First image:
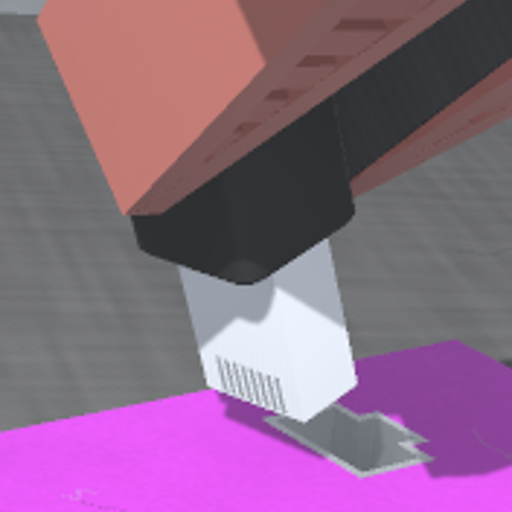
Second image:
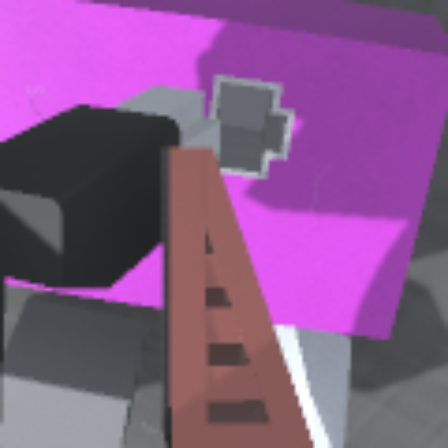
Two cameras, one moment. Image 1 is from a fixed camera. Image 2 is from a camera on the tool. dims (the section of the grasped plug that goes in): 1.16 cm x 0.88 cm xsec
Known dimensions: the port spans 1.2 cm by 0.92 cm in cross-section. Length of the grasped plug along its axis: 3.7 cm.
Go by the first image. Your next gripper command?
Swing the grasped plug's tail end 16° right and 10° away from the camera, pivoting on its tip. Turn it 7° clockwise, as seen from its tail end. Shift the grasped plug 6 mm right and 5 mm away from the camera. Then slide it straight in.
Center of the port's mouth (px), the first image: (347, 439)
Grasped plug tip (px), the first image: (282, 387)
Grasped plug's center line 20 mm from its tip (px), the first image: (236, 180)
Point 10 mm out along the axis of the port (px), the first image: (361, 334)
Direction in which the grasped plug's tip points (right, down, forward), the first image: [0.12, 0.80, 0.60]
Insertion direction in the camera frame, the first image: [-0.15, 0.89, 0.43]
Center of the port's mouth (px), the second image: (241, 128)
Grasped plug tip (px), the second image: (179, 132)
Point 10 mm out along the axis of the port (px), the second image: (238, 159)
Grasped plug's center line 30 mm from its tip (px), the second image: (57, 213)
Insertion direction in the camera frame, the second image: [0.07, -0.44, 0.89]
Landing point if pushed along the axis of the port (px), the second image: (184, 115)
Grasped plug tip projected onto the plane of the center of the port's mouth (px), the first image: (275, 452)
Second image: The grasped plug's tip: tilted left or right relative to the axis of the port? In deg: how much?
Right, 19°
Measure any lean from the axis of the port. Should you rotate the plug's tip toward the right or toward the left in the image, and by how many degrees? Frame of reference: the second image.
Toward the left, 19°
